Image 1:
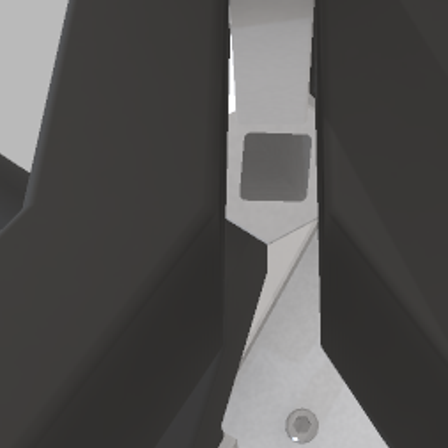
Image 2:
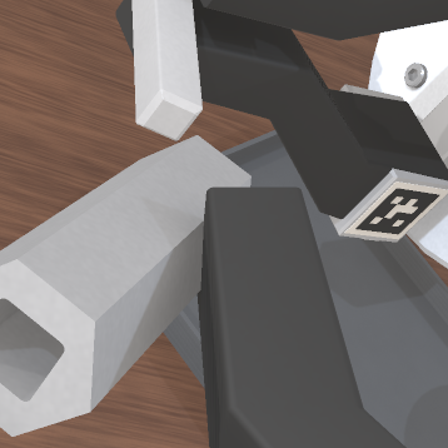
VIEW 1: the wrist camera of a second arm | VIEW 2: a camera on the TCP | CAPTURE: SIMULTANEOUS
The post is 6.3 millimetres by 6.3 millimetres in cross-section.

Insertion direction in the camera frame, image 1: [0.00, -0.42, -0.91]
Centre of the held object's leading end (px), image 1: x=275, y=167
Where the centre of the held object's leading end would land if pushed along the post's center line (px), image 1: x=276, y=124
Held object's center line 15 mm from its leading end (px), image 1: x=246, y=130
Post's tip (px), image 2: x=169, y=119
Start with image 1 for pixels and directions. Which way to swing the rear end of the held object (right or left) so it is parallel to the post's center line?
Right
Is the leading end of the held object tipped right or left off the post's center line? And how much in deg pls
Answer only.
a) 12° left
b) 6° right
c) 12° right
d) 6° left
c
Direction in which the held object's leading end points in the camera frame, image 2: [0.36, -0.29, 0.88]
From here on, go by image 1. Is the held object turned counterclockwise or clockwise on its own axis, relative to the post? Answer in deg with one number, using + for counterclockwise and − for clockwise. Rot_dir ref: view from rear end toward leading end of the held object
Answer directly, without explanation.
1
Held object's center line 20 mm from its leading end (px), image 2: x=135, y=248
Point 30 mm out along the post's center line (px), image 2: x=181, y=300
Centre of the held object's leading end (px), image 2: x=192, y=199
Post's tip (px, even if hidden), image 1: x=271, y=94
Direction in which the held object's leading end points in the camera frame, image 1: [0.20, 0.15, -0.97]
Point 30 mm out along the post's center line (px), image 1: x=271, y=191
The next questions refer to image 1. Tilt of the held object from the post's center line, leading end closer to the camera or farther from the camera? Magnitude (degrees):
33° closer
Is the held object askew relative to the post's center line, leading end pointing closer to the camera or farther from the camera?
Closer
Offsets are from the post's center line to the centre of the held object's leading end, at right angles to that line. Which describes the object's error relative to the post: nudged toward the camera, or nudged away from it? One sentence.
It's nudged toward the camera.
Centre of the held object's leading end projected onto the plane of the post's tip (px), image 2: x=187, y=130
